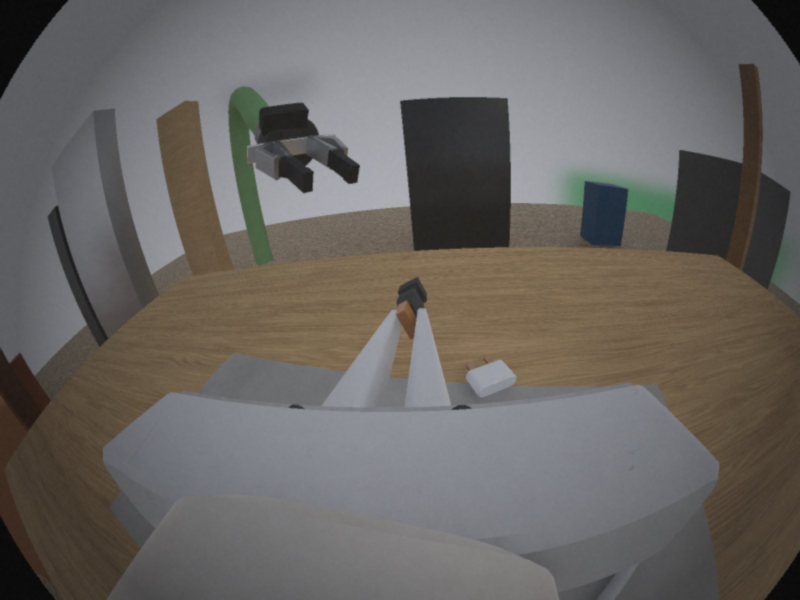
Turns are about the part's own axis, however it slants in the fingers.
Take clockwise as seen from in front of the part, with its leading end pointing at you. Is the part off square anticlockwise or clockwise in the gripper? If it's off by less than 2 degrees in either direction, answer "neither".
clockwise

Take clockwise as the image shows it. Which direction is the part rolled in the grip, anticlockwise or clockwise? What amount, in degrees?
anticlockwise, 24 degrees

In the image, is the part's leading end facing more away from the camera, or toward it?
away

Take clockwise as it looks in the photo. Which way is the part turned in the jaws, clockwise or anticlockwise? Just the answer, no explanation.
anticlockwise
